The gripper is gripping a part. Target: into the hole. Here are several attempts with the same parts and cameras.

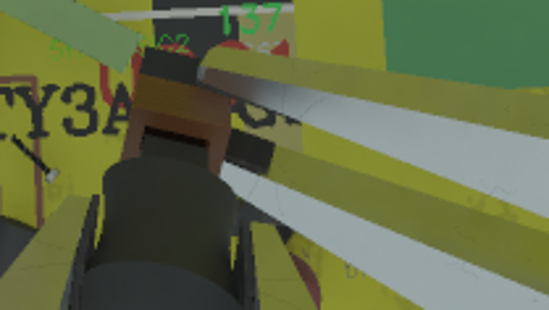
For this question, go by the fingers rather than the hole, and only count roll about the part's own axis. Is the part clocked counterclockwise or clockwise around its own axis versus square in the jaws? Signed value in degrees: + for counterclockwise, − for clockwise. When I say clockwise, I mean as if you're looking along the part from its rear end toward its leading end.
-5

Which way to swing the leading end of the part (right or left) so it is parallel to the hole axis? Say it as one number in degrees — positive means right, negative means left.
0

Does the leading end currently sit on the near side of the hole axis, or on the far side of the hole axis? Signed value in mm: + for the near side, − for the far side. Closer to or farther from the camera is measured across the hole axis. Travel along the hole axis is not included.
-0.1

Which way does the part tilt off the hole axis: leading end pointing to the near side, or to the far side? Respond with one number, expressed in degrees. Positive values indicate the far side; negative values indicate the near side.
0

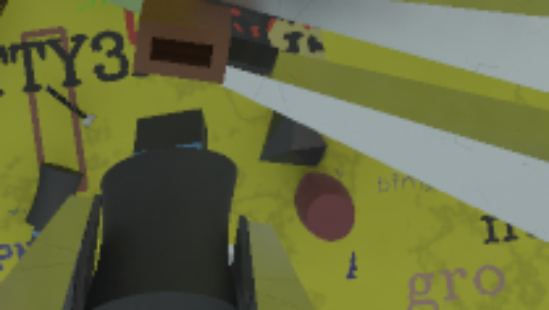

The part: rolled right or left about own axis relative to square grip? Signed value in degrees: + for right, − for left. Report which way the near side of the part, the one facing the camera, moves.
-20

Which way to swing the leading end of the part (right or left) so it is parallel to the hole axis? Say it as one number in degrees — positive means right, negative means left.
1

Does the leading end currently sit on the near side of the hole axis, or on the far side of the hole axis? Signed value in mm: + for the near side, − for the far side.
-4.1

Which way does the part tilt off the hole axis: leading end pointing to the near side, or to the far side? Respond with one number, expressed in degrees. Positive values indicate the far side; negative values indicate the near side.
-9

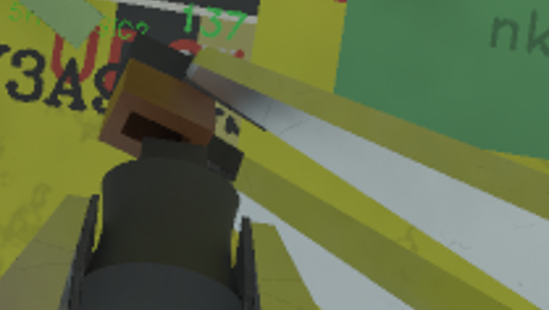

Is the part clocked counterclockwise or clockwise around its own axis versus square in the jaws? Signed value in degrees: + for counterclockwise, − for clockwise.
0

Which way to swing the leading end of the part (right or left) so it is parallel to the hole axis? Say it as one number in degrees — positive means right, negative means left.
0

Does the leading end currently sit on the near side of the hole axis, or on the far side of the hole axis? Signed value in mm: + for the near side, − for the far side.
-1.3

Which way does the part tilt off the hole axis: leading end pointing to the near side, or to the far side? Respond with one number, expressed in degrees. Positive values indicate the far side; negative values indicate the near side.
0

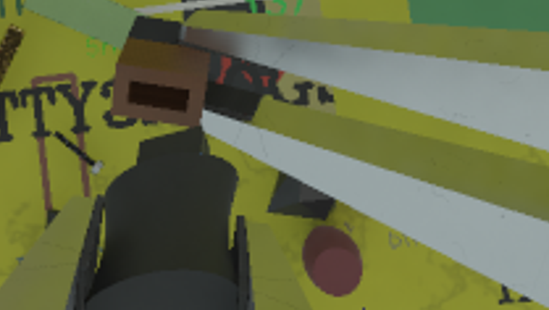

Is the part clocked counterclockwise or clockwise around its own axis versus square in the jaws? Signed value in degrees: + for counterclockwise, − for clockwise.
25

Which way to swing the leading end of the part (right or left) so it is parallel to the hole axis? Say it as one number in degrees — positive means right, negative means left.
3

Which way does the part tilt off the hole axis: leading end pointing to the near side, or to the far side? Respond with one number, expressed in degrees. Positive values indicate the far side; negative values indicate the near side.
-3

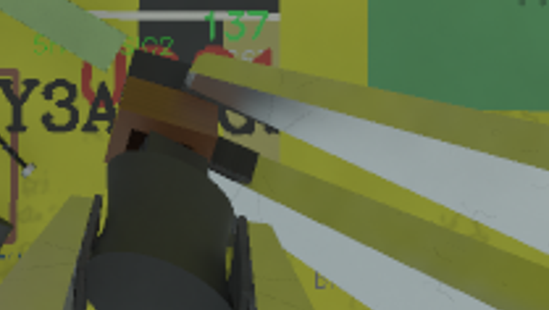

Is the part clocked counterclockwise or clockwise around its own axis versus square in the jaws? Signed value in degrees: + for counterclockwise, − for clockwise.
-20

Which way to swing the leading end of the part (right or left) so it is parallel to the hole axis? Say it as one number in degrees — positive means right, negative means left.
0

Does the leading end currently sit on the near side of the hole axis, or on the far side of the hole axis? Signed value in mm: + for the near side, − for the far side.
0.4

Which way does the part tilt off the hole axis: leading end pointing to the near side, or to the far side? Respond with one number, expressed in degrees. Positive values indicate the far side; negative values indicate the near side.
0

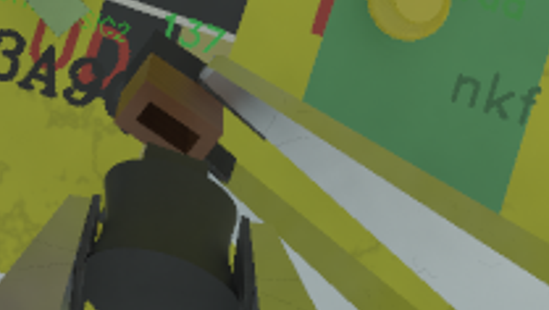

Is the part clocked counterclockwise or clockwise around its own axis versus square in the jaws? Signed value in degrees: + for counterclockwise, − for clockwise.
-11

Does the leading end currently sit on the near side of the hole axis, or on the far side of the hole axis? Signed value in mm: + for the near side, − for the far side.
-0.6

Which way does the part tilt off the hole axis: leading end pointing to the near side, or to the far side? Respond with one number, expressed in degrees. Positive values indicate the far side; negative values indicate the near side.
3

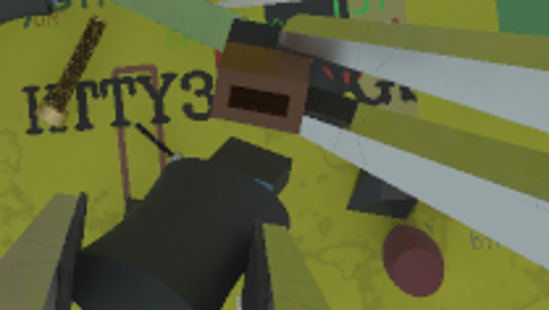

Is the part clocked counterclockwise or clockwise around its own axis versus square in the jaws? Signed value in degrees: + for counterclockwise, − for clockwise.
0

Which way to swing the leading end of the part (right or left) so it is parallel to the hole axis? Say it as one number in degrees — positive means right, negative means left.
-18

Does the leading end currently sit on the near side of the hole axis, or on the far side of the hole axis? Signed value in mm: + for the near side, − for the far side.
1.3

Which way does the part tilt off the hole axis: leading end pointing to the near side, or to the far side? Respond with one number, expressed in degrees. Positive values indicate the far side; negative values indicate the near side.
-4

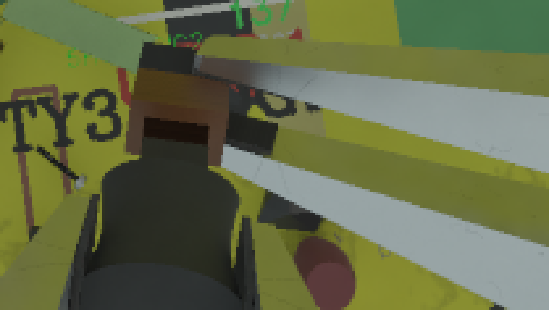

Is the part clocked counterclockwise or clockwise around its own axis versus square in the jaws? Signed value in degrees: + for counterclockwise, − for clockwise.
0

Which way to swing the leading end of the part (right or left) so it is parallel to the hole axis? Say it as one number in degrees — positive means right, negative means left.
0

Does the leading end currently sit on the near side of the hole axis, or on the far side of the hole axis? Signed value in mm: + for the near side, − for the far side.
0.0

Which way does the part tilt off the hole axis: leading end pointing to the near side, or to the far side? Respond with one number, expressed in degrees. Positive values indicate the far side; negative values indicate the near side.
0
